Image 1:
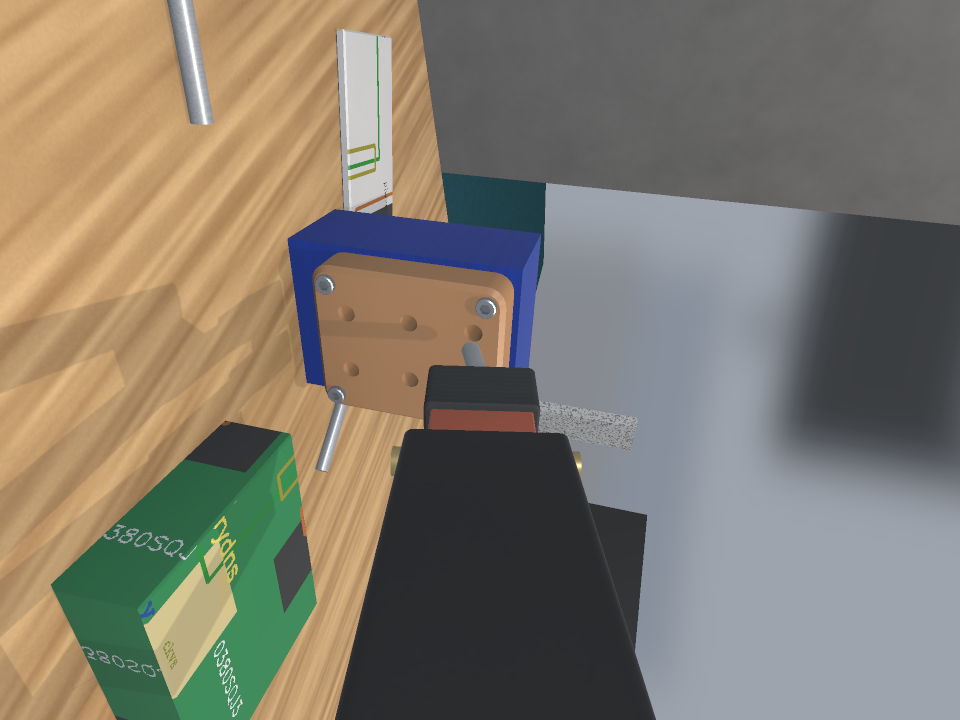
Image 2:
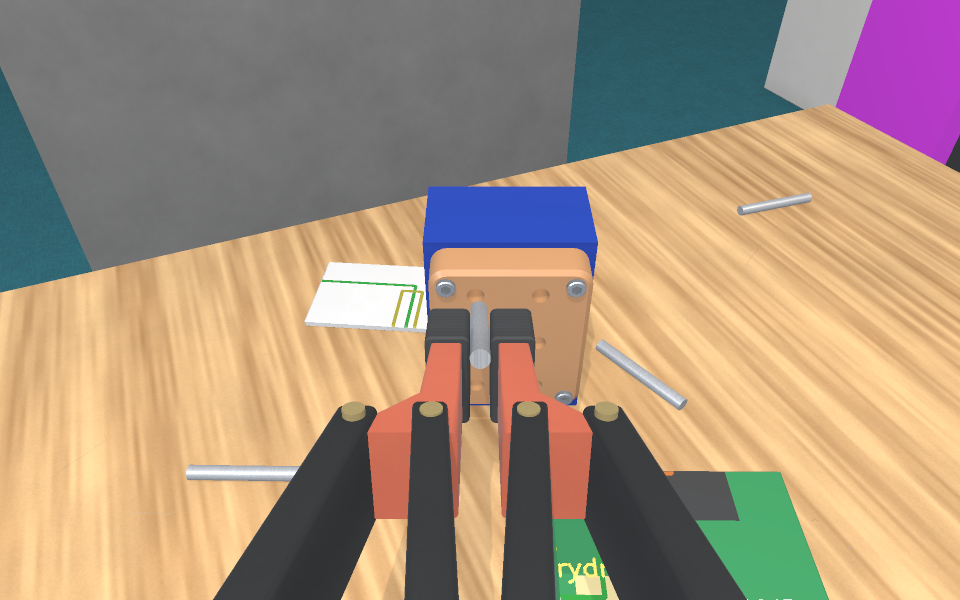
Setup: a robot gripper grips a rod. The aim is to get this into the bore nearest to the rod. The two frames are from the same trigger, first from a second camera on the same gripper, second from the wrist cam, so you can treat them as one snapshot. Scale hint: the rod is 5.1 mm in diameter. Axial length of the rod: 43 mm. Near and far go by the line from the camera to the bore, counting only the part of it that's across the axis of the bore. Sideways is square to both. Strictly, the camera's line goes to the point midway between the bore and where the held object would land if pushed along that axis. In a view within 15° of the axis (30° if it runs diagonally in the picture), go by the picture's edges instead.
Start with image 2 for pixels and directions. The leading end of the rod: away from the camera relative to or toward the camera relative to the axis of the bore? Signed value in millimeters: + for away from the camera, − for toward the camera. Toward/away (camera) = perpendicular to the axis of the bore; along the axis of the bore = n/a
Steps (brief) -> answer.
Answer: Image 2: tip at (478, 309), bore at (475, 295)
Image 1: tip at (470, 349), bore at (473, 333)
Let g be the gap along the axis, d the offset away from image 2's camera, and s the offset to the right in image 2
s ≈ 1.0 mm
In image 2 it looks 4.1 mm out along the axis: 0.64 g + 0.77 d = 4.1
In image 1 it looks 1.6 mm across the axis (right is positive): -0.92 d + 0.4 s = 1.6
Solving: g = 8.0 mm, d = -1.3 mm
Answer: -1.3

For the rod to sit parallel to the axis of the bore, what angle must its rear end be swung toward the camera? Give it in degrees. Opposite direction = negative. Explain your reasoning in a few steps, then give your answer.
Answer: If it were straight, the rod would be seen about 41° from end-on
It's seen about 16° from end-on
Its rear end leans 41 - 16 = 25° toward the camera, so its tip points away from the camera
Answer: -25
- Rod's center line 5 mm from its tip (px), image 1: (473, 358)
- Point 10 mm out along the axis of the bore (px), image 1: (464, 349)
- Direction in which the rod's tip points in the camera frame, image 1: [-0.18, -0.52, 0.83]
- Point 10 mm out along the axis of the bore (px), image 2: (475, 317)
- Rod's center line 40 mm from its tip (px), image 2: (480, 355)
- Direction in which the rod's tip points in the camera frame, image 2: [-0.01, -0.27, 0.96]
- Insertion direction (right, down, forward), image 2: [0.00, -0.65, 0.76]
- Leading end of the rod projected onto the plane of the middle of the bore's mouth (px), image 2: (478, 292)
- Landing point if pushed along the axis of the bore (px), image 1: (477, 336)

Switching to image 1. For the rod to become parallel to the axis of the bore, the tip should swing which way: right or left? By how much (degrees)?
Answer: Right, 23°

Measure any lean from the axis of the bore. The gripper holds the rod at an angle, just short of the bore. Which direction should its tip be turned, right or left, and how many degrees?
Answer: Right, 23 degrees
